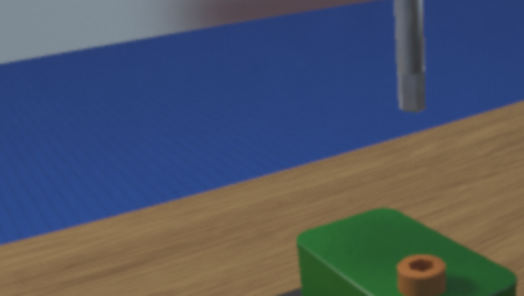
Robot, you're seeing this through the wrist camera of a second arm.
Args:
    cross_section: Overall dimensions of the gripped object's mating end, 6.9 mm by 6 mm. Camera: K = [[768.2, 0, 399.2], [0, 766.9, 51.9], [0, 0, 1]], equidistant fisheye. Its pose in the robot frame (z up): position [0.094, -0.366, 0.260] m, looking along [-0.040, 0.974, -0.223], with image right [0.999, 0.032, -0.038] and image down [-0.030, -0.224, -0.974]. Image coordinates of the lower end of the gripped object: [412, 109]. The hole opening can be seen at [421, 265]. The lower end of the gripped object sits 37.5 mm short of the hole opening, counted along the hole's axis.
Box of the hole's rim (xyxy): [408, 258, 434, 271]
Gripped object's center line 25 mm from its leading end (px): [408, 11]
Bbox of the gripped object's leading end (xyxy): [401, 105, 423, 112]
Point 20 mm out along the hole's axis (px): [419, 193]
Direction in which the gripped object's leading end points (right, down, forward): [0.04, 0.97, 0.22]
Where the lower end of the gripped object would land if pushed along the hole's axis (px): [416, 241]
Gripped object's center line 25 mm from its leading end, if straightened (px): [408, 11]

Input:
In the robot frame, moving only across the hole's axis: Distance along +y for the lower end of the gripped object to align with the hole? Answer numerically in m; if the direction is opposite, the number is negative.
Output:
-0.013

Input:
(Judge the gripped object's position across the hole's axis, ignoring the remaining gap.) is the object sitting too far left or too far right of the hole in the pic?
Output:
too far left

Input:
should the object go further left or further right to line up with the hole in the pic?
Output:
further right

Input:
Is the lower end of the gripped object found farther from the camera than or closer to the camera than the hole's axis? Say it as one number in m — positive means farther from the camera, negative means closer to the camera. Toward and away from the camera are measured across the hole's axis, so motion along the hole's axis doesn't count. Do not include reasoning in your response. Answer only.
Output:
0.013

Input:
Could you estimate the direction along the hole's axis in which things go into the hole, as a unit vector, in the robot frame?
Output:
[0.00, 0.00, -1.00]

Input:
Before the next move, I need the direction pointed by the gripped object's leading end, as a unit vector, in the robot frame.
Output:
[0.00, 0.00, -1.00]

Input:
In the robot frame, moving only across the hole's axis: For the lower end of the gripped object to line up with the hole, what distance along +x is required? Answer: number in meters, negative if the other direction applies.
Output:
0.001

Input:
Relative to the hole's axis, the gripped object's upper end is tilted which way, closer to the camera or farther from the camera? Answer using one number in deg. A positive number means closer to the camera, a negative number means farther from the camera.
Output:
0

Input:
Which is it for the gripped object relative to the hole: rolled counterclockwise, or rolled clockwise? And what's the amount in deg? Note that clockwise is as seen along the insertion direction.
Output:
Unclear from this view: probably between 8° clockwise and 24° counterclockwise. I'd look again from closer, or from another side.
